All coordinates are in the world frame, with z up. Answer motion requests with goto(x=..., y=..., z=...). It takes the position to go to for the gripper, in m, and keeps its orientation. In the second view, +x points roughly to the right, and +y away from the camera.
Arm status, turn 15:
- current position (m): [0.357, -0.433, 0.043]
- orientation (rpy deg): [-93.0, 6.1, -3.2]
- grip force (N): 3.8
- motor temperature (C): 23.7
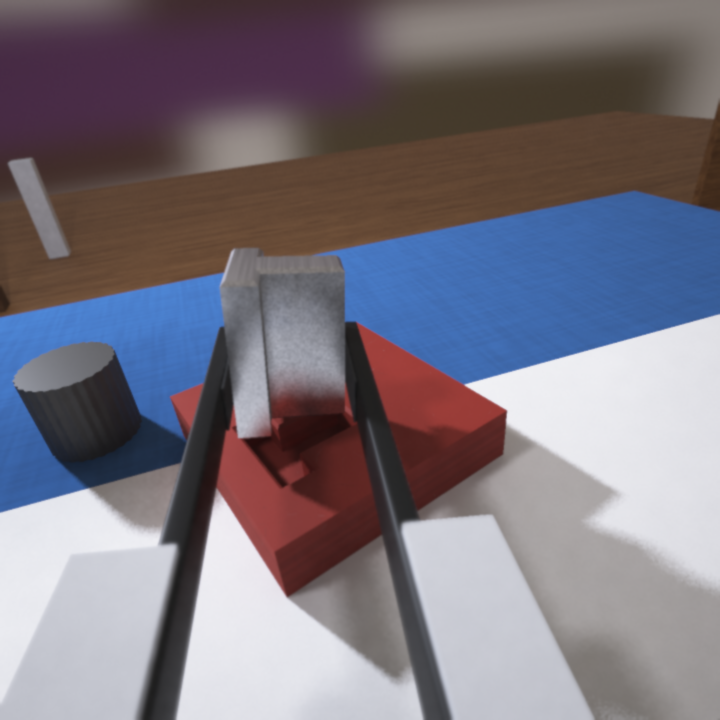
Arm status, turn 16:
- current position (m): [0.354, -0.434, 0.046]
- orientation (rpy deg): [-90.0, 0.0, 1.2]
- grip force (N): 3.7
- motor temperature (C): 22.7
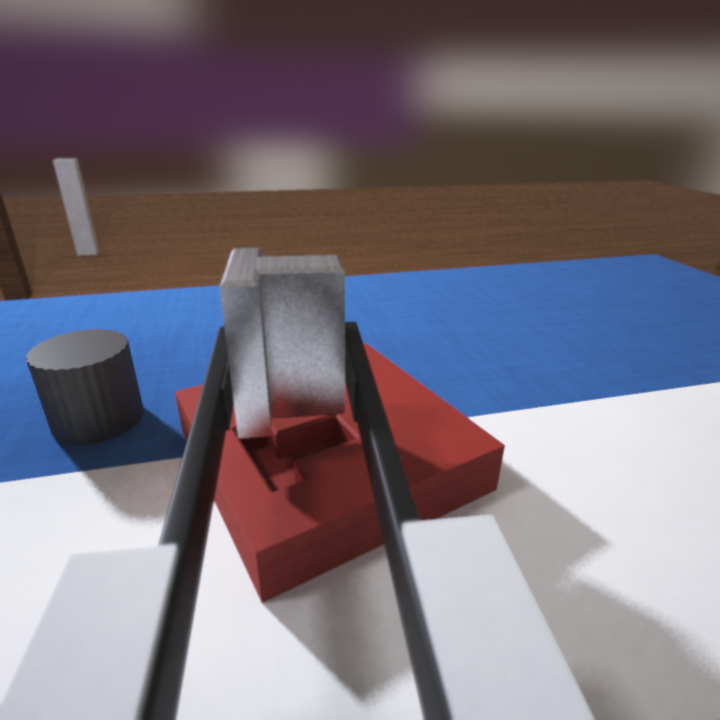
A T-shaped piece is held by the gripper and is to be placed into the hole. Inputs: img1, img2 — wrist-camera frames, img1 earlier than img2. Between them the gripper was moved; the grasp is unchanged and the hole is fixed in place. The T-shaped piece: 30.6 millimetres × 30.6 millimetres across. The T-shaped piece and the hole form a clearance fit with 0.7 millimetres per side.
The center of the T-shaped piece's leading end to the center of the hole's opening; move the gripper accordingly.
goto(x=0.356, y=-0.438, z=0.037)
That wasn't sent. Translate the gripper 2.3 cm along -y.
goto(x=0.354, y=-0.457, z=0.046)
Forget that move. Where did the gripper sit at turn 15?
[0.357, -0.433, 0.043]
